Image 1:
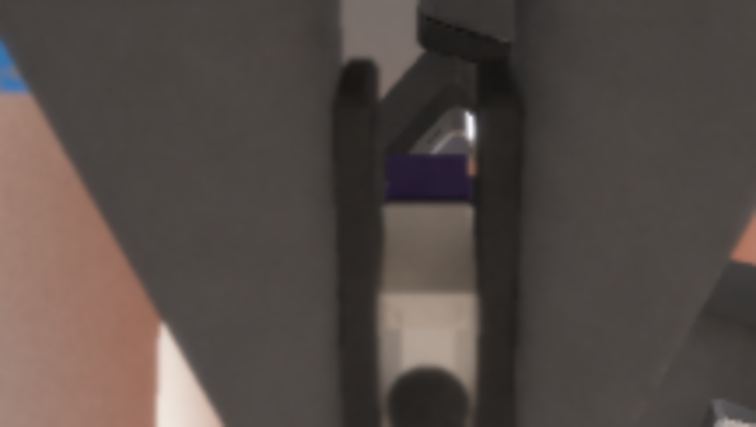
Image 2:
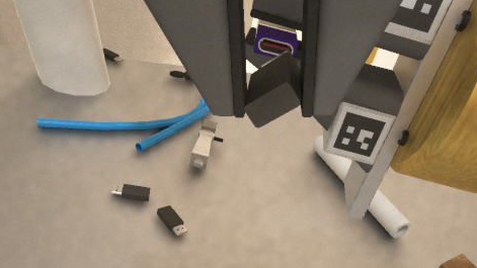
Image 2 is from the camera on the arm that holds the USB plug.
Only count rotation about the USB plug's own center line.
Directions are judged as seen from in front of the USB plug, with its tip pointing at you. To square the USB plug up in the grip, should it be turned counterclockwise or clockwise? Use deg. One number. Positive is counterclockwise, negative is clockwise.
+31
